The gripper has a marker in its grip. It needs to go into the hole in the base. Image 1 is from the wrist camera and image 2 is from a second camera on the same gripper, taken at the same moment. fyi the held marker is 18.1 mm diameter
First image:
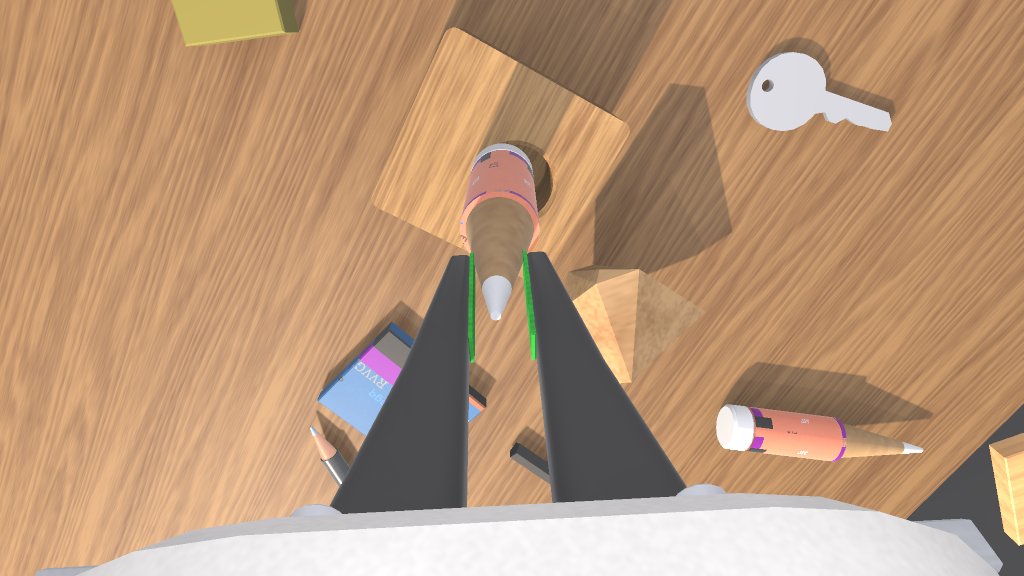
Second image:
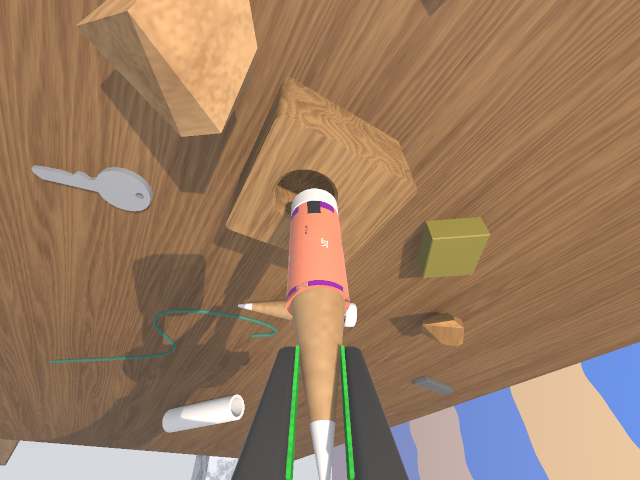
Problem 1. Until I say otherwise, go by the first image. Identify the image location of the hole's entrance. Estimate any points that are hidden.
(514,184)

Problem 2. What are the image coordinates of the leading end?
(502,173)

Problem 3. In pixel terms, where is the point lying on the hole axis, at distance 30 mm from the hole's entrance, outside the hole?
(518,211)

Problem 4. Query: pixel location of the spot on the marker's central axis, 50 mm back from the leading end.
(499,234)

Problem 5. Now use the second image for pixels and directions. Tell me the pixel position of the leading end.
(314,206)

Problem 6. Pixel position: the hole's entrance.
(304,198)

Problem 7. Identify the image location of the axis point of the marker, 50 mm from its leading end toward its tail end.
(318,314)

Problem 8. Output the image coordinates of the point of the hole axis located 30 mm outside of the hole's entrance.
(302,256)

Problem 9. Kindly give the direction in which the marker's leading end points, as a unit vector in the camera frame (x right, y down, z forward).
[-0.04, -0.68, 0.74]

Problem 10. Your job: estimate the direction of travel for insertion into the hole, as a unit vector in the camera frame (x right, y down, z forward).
[-0.01, -0.72, 0.70]

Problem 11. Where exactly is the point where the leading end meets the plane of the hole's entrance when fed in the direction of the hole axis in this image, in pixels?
(314,205)

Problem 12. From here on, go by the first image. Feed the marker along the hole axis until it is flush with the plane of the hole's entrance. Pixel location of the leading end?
(502,172)

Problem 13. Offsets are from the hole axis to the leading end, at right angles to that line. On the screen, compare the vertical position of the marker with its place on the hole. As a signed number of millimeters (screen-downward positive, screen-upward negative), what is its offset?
-3.6 mm

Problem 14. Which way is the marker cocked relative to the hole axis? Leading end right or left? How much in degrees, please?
right, 1°

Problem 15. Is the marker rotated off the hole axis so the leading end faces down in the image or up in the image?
up

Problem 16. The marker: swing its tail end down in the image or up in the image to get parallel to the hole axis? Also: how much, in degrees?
up, 3°

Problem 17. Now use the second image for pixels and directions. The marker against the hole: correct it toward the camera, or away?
toward the camera

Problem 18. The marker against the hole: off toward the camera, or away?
away
